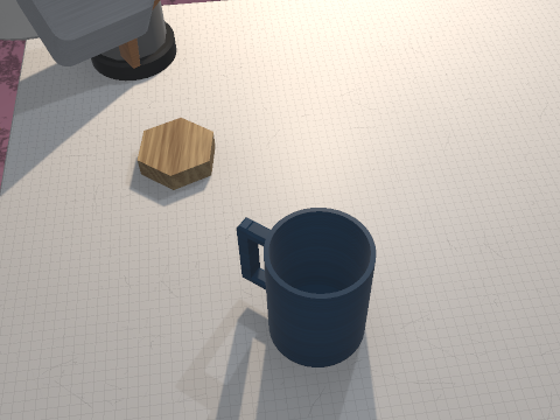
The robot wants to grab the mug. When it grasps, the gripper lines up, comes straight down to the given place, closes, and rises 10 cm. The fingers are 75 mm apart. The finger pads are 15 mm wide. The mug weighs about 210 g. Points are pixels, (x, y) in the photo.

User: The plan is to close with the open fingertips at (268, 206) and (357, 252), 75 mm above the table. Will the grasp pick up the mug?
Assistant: No
